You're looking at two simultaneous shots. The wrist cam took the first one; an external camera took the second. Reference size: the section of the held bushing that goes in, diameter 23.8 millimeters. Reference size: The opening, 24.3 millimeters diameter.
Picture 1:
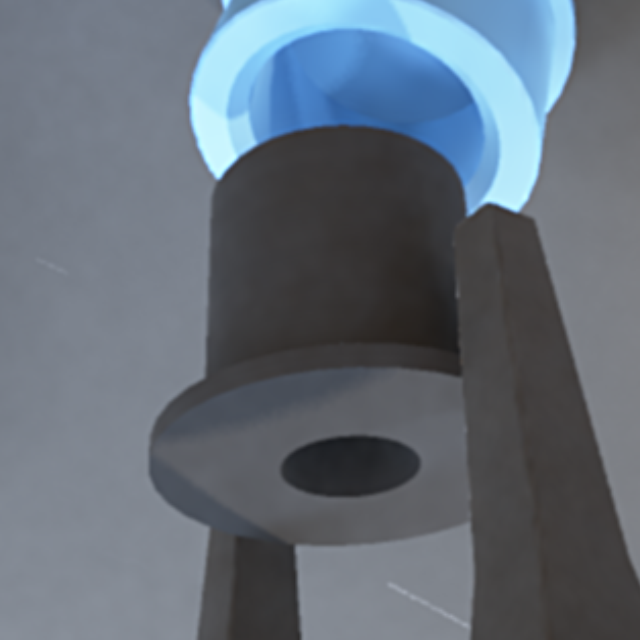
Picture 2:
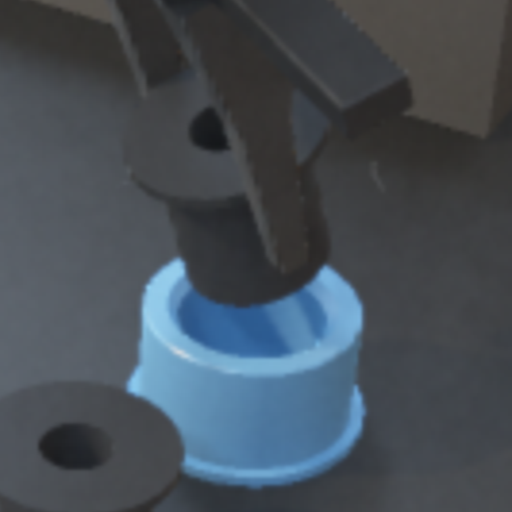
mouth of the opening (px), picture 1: [361, 140]
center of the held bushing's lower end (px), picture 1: [338, 208]
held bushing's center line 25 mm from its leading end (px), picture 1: [350, 452]
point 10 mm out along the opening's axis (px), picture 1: [340, 207]
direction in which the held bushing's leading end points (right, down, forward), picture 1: [-0.06, -0.79, 0.61]
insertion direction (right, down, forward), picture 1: [0.18, -0.66, 0.73]
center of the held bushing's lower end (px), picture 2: [257, 253]
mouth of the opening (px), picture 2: [253, 307]
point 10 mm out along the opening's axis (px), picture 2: [257, 255]
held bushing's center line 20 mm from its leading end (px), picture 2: [232, 158]
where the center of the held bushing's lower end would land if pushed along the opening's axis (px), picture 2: [253, 306]
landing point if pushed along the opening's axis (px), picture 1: [360, 140]
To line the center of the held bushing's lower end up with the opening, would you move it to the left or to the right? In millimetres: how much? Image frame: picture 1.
right, 0.1 mm
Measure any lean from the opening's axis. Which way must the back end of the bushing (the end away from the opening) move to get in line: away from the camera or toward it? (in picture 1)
Toward it
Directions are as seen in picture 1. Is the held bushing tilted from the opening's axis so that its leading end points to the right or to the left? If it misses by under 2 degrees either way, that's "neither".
left
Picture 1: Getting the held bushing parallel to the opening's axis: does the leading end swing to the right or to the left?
right
